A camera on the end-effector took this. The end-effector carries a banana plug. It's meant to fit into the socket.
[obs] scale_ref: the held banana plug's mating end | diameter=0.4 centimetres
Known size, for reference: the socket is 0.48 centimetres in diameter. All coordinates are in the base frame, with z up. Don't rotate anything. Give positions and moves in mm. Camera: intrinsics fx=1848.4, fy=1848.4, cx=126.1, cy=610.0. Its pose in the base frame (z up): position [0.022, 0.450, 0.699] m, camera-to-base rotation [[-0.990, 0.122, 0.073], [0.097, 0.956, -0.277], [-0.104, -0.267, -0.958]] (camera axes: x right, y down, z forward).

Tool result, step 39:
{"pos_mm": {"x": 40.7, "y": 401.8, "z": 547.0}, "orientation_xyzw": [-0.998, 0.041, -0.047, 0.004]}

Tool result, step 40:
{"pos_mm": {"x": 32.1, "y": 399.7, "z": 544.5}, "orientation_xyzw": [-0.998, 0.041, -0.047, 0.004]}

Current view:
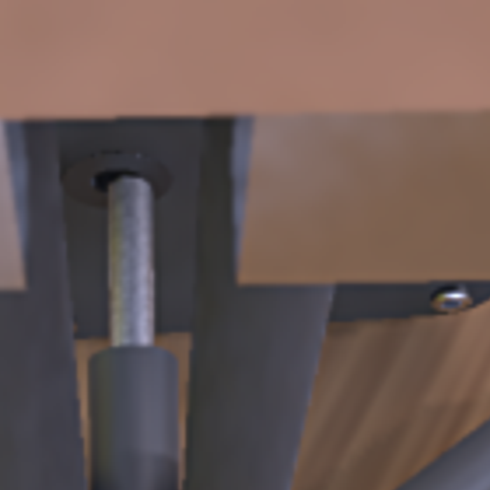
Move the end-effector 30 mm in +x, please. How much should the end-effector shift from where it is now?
{"x": 30.0, "y": 0.0, "z": 0.0}

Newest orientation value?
[-0.998, 0.041, -0.047, 0.004]

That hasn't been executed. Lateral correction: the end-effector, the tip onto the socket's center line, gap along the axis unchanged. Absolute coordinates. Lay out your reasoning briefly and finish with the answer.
Now at {"x": 32.1, "y": 399.7, "z": 544.5}
Move by {"x": 1.1, "y": -0.1, "z": 0.3}
x: 32.1 + 1.1 = 33.2
y: 399.7 - 0.1 = 399.6
z: 544.5 + 0.3 = 544.8
Final answer: {"x": 33.2, "y": 399.6, "z": 544.8}

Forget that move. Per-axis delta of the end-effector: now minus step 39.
{"x": -8.6, "y": -2.1, "z": -2.5}
